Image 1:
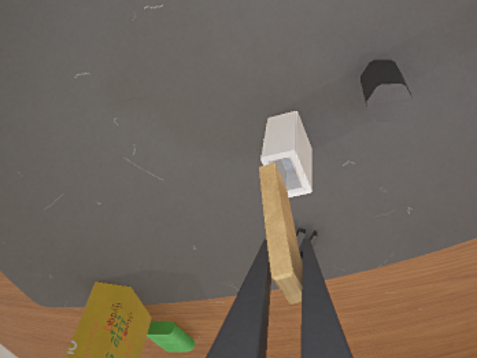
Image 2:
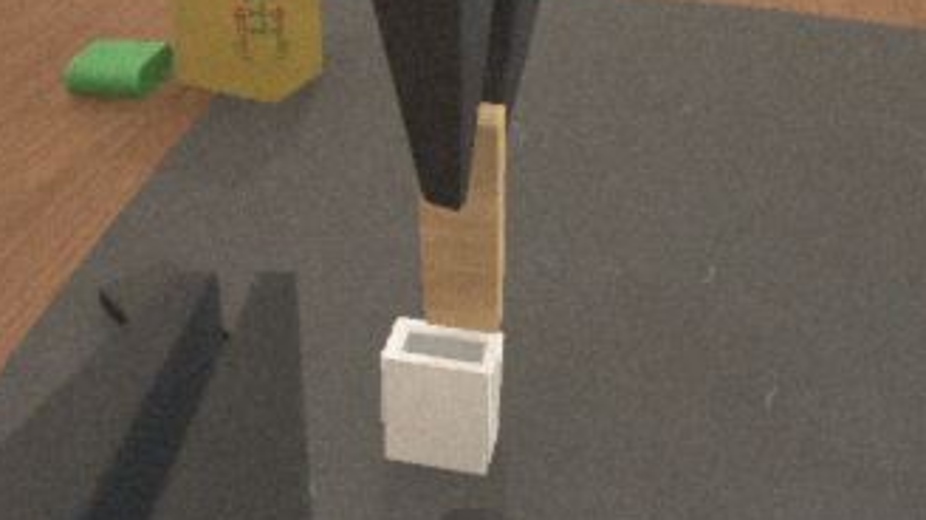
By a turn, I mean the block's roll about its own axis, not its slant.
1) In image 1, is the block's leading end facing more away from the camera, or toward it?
away
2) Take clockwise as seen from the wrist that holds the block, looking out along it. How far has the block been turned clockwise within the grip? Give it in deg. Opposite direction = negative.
-16
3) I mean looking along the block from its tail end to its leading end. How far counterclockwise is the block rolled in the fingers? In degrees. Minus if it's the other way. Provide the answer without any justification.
+16
